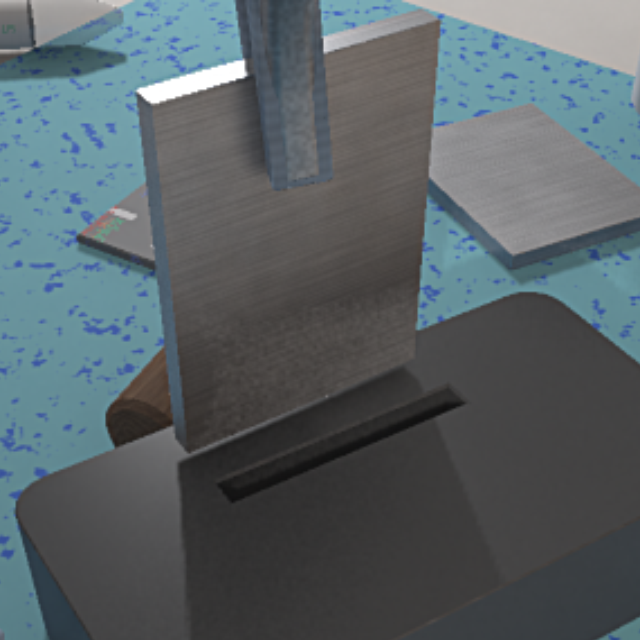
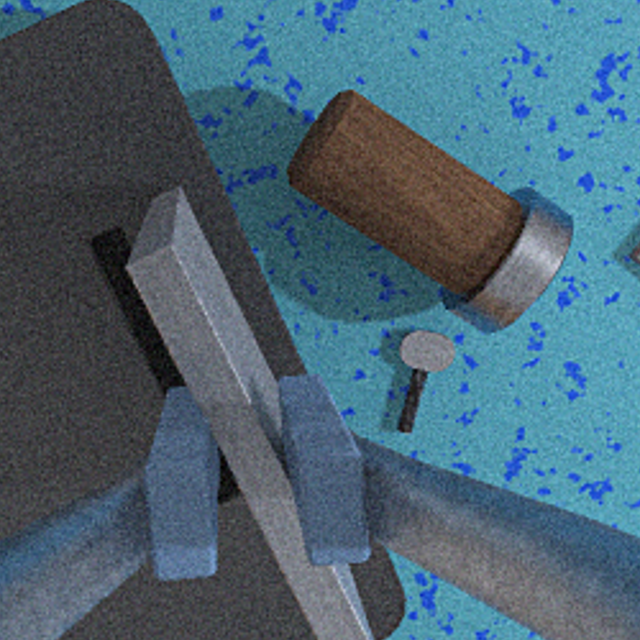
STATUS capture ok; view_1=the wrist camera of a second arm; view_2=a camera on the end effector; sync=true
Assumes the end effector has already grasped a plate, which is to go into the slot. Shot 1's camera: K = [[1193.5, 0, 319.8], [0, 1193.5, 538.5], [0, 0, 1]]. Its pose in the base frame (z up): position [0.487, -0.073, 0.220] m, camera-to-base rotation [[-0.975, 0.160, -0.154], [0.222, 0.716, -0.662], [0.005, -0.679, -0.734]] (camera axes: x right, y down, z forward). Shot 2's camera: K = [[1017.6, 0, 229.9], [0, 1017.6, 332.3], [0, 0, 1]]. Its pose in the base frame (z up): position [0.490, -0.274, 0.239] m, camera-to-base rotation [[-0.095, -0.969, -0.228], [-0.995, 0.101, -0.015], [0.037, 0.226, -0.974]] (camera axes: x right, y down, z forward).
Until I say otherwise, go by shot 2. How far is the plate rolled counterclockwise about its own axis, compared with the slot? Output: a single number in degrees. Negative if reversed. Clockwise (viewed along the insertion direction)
1
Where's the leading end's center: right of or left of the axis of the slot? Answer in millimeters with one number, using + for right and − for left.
12.6
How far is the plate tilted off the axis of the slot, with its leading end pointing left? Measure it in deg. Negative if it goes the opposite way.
0
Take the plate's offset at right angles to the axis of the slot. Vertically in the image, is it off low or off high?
High
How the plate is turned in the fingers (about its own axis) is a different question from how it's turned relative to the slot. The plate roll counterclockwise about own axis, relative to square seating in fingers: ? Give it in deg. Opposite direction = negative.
20
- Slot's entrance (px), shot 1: (345, 440)
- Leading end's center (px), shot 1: (298, 397)
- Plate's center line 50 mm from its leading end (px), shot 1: (296, 203)
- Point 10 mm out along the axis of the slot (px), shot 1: (346, 405)
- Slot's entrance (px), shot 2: (171, 371)
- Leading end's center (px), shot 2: (234, 330)
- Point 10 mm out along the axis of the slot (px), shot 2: (170, 384)
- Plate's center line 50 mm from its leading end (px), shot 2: (247, 404)
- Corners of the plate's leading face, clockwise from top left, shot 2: (152, 199), (179, 185), (311, 453), (284, 465)
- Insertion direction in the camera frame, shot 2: [-0.04, -0.23, 0.97]
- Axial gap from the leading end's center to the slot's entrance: 2.6 mm
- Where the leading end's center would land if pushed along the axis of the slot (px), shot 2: (233, 327)
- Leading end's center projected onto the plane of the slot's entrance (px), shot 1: (299, 406)
